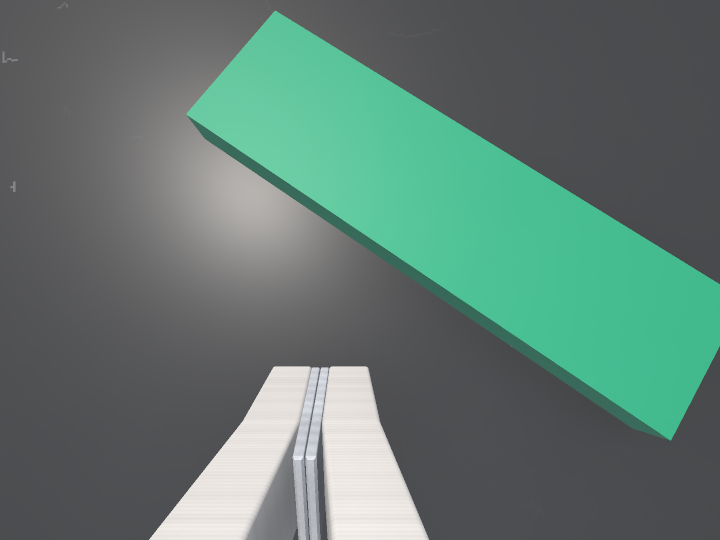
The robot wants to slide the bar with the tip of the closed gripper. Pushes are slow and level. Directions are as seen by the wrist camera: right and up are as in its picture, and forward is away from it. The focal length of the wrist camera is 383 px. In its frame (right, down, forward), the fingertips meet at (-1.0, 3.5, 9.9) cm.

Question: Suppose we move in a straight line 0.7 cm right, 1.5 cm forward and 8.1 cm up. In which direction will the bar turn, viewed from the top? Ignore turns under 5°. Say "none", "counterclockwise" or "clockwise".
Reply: clockwise

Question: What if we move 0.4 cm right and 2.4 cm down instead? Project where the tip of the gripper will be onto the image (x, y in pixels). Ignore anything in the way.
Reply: (337, 495)

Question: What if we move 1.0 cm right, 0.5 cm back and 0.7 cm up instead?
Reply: (359, 381)
